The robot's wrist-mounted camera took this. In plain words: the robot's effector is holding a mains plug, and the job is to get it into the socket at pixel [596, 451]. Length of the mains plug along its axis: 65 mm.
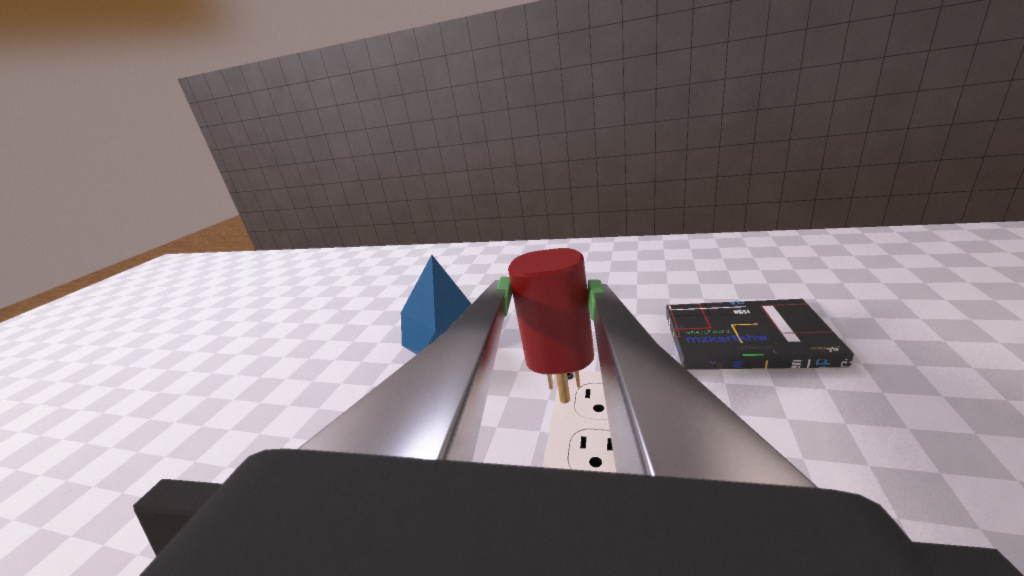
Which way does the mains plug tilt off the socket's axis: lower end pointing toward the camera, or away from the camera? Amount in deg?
toward, 3°
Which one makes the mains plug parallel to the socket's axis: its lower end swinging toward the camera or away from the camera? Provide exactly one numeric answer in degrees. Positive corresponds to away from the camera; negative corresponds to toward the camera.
3
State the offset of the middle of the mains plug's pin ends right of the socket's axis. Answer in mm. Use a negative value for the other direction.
-11.7
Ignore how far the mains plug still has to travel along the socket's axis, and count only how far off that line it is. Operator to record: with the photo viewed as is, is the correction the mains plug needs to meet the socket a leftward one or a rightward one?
Rightward
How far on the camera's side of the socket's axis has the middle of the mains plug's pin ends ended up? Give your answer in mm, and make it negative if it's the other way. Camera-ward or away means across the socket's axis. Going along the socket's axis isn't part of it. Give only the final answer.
-6.3
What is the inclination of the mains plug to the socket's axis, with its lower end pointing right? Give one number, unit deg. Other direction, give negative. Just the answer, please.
2
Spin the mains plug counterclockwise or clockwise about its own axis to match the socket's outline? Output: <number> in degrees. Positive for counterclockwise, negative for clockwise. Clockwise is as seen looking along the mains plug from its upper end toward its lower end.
-7
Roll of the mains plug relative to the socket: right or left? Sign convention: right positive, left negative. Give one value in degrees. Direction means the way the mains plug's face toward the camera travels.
7
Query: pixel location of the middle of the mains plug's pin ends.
(565, 391)
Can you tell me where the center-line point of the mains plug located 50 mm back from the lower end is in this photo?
(550, 294)
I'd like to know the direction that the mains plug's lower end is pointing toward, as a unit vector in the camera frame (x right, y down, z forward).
[0.17, 0.90, 0.40]
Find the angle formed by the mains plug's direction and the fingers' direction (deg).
87°
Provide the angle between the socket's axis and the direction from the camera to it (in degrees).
41°
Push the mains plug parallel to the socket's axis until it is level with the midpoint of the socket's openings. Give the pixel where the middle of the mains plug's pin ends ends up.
(570, 442)
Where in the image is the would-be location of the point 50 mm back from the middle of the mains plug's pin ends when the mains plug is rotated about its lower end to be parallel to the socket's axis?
(554, 296)
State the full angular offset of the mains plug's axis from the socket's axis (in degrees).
3°
